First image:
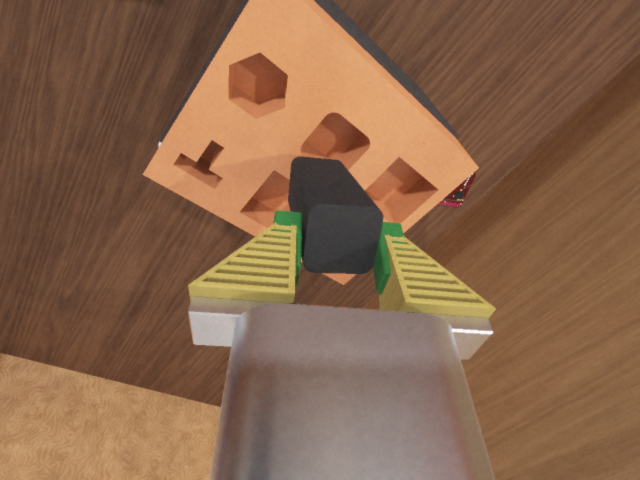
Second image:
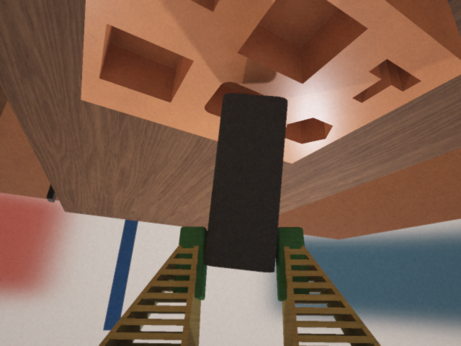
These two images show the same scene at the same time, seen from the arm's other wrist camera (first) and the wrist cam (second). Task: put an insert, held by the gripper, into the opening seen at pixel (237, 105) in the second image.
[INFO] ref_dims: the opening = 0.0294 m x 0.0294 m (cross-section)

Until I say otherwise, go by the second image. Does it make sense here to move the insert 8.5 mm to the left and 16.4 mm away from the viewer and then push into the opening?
Not yet. Tilt the insert's rear end 3° to the right and 14° toward the viewer, pivoting on its tip. Twist it 31° clockwise, as seen from its rear end. Then make that move, and push it straight in.
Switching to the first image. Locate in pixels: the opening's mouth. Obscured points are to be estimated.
(335, 146)
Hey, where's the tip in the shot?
(315, 184)
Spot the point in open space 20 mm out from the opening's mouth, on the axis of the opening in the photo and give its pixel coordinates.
(339, 164)
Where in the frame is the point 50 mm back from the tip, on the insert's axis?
(333, 221)
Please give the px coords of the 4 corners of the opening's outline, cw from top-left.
(332, 107), (374, 142), (338, 181), (296, 151)
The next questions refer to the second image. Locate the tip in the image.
(254, 107)
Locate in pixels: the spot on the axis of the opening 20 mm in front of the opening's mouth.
(235, 138)
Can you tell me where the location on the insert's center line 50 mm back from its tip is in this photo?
(244, 218)
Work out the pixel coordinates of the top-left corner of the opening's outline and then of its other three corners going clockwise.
(225, 78), (276, 100), (247, 126), (201, 110)
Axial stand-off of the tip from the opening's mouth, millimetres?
12.9 mm
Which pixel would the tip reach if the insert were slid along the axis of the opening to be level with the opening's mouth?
(255, 85)
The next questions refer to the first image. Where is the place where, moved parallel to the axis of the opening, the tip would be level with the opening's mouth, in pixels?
(314, 172)
